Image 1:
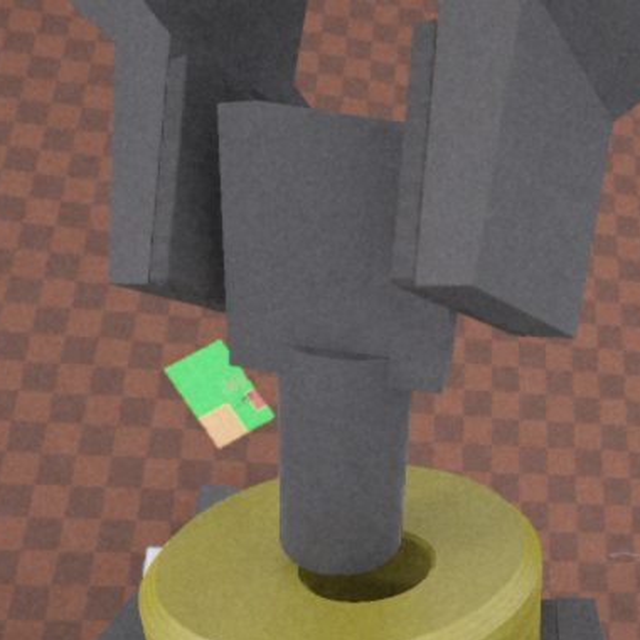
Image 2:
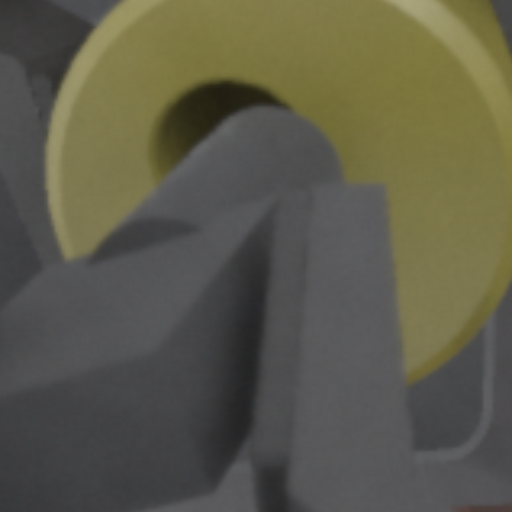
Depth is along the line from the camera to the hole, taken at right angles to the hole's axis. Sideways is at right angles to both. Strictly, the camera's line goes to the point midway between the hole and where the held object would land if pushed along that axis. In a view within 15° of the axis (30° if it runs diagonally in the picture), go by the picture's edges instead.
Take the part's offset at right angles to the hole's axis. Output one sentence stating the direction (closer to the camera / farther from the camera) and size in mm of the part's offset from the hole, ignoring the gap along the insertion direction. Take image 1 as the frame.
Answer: The part is 3.6 mm farther from the camera.

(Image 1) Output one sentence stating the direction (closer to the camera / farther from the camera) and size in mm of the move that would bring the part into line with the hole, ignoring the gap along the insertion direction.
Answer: Move it 3.6 mm closer to the camera.

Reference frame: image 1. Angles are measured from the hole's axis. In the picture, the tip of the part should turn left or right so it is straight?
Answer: right

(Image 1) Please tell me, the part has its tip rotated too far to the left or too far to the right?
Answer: Too far to the left.

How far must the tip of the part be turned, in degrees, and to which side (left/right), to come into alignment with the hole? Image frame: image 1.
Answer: 6.0 degrees, right

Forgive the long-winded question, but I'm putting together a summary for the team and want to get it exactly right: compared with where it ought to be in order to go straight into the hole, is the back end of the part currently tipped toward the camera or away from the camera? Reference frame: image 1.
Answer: Toward

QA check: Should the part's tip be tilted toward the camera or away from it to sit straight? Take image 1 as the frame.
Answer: The tip should be tilted 4.9° toward the camera.

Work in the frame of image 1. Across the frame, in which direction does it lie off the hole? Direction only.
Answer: left

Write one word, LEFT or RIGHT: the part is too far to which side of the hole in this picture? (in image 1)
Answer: LEFT
